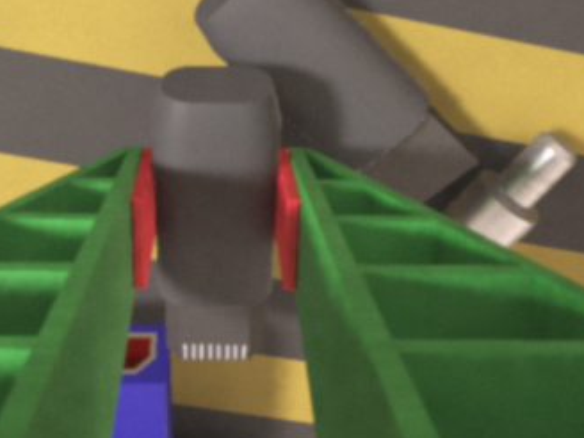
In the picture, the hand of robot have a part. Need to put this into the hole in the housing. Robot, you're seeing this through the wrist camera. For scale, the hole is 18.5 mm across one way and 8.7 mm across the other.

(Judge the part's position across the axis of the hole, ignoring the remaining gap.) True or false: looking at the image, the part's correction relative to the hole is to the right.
False
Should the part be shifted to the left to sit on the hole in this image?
Yes
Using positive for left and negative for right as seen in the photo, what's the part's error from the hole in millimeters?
-21.3 mm
